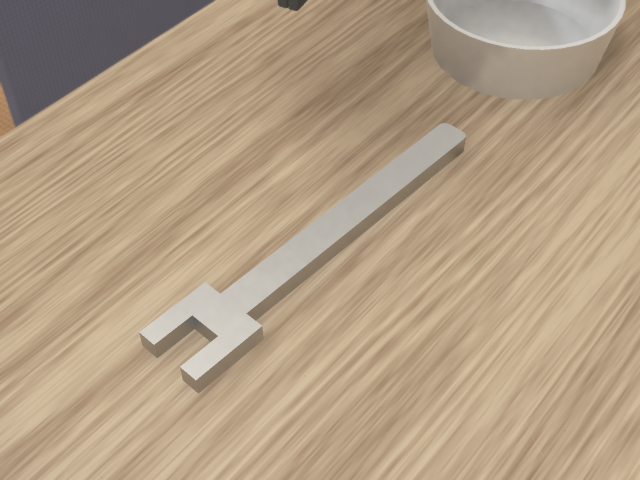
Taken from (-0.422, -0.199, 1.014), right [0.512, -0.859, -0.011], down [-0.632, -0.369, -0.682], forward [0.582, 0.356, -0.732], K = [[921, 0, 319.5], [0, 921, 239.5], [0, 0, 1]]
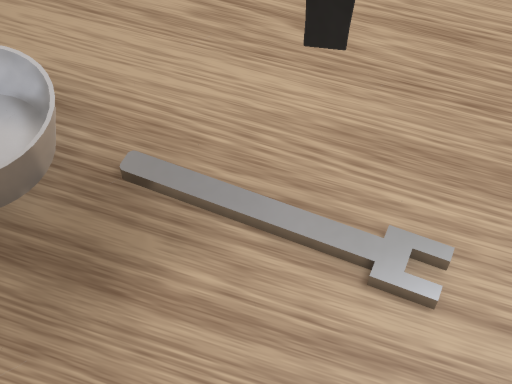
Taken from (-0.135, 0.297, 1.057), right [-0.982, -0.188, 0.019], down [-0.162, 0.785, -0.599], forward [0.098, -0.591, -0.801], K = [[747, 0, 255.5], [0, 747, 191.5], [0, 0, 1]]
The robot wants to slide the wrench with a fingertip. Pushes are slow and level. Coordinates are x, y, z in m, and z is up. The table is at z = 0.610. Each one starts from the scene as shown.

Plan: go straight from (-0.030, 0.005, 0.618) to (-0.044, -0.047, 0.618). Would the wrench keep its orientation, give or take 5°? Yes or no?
No

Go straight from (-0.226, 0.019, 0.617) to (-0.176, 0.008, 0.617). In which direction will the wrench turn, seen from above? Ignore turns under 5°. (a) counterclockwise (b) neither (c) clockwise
b

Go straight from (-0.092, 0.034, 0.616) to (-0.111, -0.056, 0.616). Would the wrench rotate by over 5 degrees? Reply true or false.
true

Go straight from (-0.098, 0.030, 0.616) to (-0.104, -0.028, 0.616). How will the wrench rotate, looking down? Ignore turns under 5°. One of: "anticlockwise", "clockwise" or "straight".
clockwise

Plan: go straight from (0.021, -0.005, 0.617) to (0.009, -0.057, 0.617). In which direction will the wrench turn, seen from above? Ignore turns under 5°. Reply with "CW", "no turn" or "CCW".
CW

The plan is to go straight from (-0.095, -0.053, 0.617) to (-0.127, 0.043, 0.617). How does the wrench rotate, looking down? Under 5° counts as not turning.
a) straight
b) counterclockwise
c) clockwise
b

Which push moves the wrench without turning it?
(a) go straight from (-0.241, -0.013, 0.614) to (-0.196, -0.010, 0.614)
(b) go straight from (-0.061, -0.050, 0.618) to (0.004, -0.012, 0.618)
(a)
